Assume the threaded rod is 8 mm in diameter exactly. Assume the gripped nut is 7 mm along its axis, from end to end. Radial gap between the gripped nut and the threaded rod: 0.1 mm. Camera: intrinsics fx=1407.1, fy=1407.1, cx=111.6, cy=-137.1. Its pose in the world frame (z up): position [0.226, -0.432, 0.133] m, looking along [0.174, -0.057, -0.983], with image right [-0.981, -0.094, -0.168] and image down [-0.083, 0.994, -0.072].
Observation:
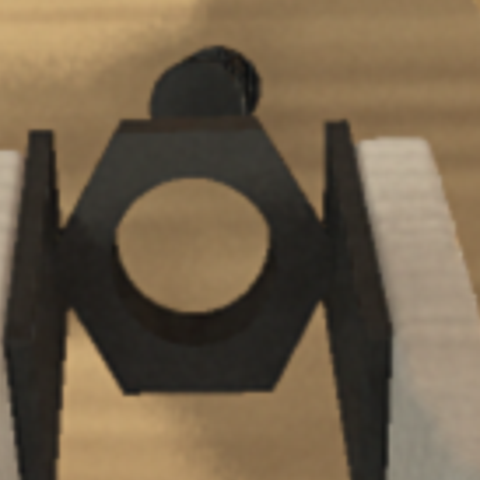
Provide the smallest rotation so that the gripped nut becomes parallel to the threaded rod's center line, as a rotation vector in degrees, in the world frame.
[0, 7, 0]
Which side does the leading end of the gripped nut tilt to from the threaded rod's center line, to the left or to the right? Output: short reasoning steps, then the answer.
Leading end at (192, 235)
10 mm back along its center line: (194, 276)
If it were straight, that would be at (168, 274)
The difference has a component of 25.0 px to the right
At about 20.94 px/mm, that's 25.0 / 20.94 = 1.2 mm
Its rear end leans asin(1.2 / 10) = 7° that way, so its leading end points to the left
Answer: Left
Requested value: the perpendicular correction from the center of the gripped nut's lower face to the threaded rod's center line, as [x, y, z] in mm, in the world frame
[3.8, -3.1, 0.0]
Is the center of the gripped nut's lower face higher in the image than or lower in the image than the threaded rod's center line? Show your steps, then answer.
Leading end at (192, 235), threaded rod at (196, 108)
Gap along the axis ≈ 34.3 mm
Pushed straight on, it lands at (241, 153)
Its miss has a component of 43.7 px toward the bottom of the picture
Scale that way ≈ 12.83 px/mm
Offset = 43.7 / 12.83 = 3.4 mm
Answer: Lower
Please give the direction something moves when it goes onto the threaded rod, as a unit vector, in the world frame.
[0.00, 0.00, -1.00]
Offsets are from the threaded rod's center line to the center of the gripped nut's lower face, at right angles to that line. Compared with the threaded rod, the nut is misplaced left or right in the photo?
Right
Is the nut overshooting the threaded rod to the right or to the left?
right
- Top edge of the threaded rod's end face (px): (196, 60)
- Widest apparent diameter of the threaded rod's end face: 98 px
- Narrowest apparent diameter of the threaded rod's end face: 95 px
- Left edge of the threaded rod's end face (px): (148, 107)
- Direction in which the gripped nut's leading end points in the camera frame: [0.05, 0.07, 1.00]
